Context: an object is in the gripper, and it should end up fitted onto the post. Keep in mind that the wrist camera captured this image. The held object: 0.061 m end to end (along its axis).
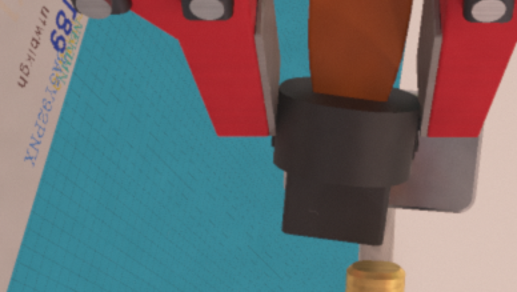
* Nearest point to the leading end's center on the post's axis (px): [377, 248]
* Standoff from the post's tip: 3.3 mm
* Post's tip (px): [376, 266]
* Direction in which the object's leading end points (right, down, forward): [-0.12, 0.92, 0.37]
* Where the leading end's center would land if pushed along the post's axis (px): [334, 241]
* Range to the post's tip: 14.0 cm
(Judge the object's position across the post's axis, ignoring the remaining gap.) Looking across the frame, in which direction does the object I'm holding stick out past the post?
To the left.
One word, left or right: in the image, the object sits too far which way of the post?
left
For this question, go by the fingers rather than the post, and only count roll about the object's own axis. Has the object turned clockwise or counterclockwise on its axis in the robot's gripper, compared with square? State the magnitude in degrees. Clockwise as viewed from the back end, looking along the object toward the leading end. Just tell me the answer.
Clockwise, 4°
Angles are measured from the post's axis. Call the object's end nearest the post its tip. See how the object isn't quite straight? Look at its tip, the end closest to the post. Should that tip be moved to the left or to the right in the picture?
Right
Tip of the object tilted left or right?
Left
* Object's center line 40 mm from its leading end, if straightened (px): [343, 6]
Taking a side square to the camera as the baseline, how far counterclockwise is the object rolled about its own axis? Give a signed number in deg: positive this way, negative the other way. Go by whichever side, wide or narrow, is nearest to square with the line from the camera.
-3
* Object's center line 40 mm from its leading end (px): [360, 9]
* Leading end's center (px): [335, 224]
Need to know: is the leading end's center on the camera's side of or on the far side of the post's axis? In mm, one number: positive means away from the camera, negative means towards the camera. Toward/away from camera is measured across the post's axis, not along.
12.2
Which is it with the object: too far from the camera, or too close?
Too far from the camera, 12.2 mm.
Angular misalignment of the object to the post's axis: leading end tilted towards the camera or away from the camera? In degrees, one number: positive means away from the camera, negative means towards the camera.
4
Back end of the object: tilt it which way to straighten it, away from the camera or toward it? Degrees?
Away from the camera, 4°
